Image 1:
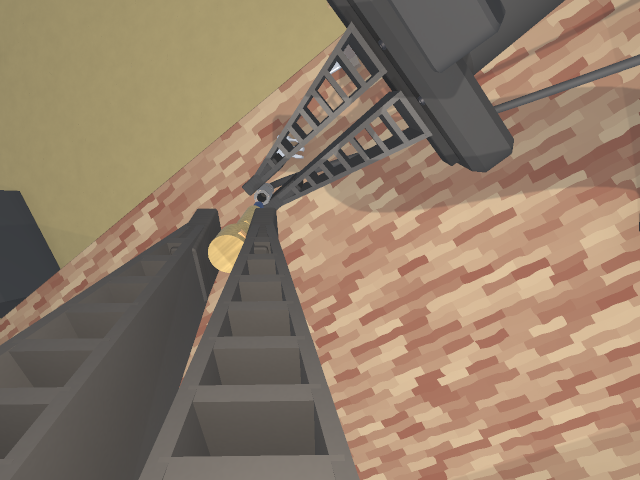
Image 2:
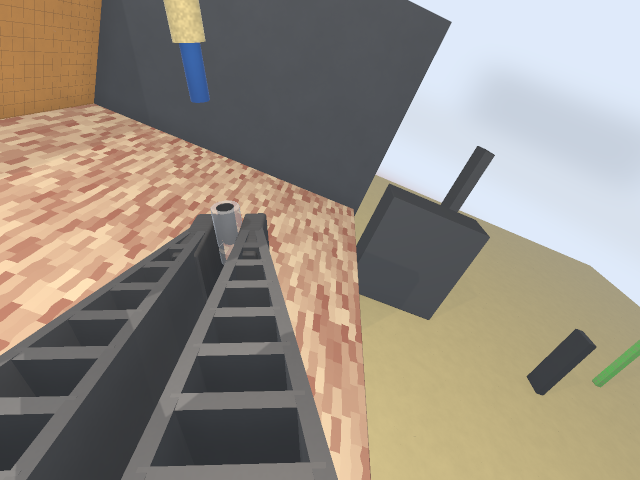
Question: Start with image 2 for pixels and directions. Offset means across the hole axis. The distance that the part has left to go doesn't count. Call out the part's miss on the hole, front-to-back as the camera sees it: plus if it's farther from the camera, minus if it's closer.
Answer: -5 mm
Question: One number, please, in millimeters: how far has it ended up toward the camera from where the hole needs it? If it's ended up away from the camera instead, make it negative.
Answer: +5 mm
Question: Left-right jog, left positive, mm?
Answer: -1 mm
